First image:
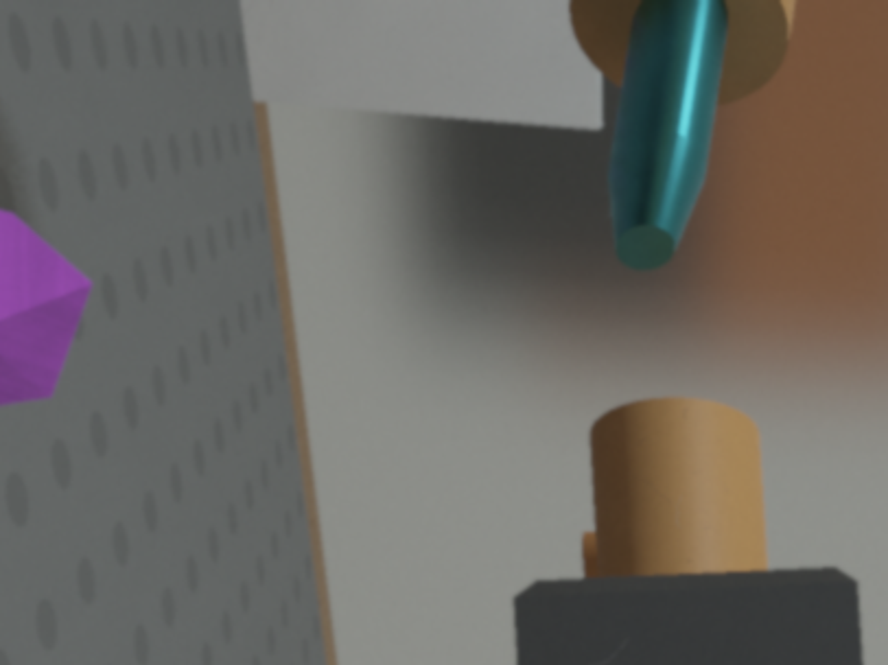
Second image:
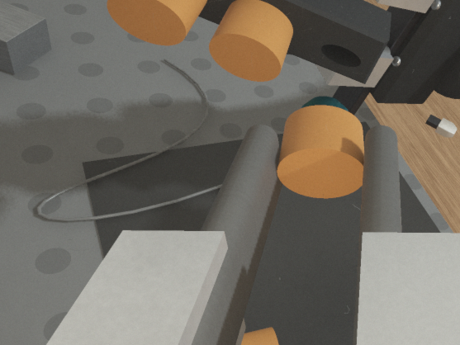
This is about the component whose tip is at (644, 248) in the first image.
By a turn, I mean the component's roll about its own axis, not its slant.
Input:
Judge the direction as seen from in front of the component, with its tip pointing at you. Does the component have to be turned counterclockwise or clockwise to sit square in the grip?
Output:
Clockwise
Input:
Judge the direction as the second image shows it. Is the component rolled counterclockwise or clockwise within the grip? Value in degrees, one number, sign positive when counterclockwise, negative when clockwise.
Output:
-8
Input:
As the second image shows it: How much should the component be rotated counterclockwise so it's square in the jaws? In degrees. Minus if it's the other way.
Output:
+8
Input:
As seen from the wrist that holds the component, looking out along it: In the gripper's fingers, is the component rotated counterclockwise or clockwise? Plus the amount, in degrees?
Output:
Clockwise, 8°
